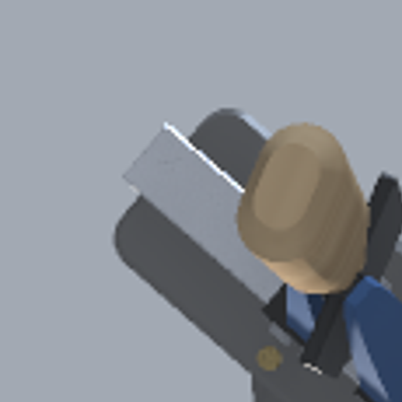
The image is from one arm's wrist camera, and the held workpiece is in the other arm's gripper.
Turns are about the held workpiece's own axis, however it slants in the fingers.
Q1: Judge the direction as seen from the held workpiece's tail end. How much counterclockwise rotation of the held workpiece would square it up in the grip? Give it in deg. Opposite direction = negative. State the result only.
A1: 17.3
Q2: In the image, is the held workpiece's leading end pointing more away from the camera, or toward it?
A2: toward
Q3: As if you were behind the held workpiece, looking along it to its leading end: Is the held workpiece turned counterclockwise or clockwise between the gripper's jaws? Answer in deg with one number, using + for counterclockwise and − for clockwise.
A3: -17.3
